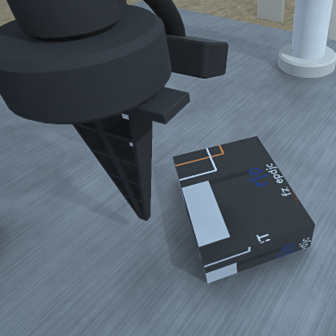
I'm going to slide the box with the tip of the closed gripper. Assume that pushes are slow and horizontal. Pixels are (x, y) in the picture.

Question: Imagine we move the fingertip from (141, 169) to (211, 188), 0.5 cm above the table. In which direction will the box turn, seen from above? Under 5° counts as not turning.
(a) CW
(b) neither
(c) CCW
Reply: a
